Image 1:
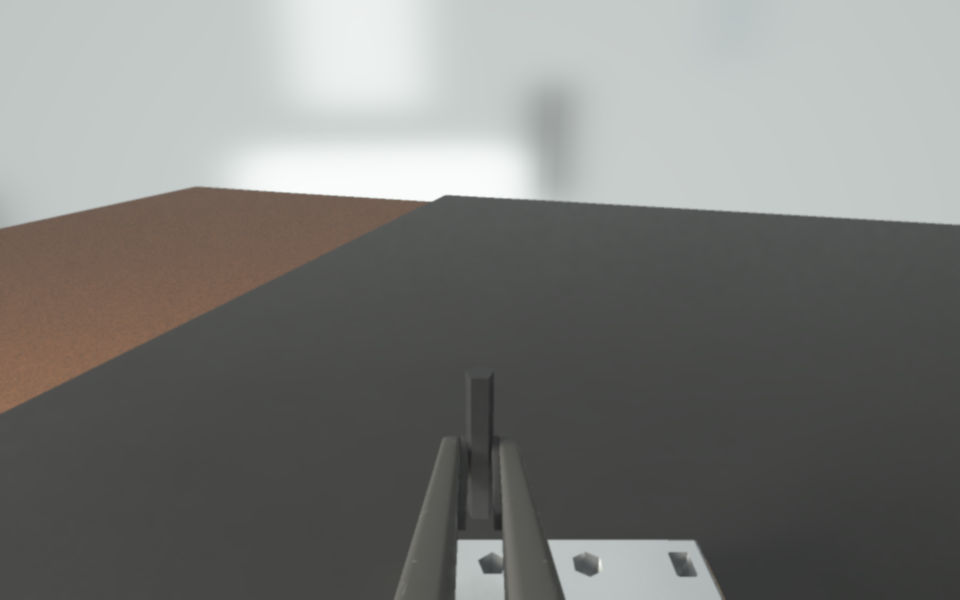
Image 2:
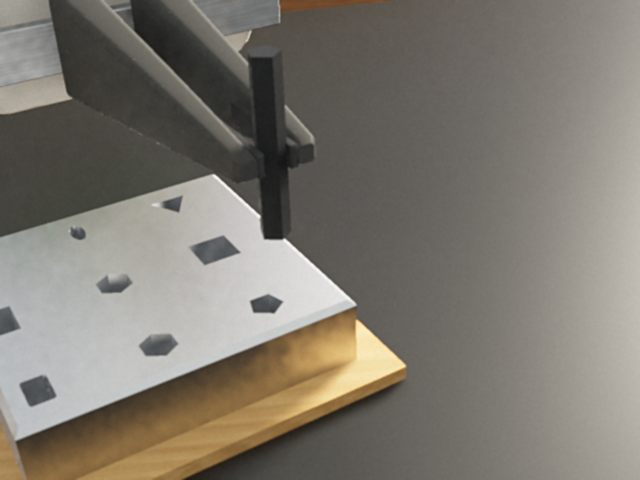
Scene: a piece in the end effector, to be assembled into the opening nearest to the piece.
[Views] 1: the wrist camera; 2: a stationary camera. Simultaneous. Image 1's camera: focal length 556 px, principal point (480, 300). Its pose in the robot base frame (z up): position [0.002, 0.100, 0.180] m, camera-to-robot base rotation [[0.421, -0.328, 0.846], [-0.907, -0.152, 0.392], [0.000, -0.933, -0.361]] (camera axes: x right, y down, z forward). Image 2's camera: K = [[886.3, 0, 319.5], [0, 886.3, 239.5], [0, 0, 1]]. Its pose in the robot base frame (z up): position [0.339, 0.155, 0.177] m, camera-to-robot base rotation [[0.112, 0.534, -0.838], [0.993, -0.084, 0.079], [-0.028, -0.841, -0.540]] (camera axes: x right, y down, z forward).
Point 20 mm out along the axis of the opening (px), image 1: (492, 517)
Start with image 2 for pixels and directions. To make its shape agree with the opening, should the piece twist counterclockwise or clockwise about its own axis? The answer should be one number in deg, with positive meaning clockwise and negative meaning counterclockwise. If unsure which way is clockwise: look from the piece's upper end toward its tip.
0
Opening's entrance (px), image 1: (492, 563)
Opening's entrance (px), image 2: (265, 304)
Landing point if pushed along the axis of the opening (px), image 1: (480, 563)
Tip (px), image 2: (275, 233)
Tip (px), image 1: (480, 510)
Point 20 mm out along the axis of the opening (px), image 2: (261, 245)
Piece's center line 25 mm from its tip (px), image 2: (269, 150)
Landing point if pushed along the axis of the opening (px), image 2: (279, 300)
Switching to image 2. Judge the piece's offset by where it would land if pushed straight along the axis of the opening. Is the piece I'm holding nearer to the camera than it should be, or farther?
It's farther than it should be.
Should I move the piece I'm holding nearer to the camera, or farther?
I should move it nearer.
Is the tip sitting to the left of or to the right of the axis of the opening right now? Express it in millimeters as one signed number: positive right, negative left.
4.0
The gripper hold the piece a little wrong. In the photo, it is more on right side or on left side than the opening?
Right side
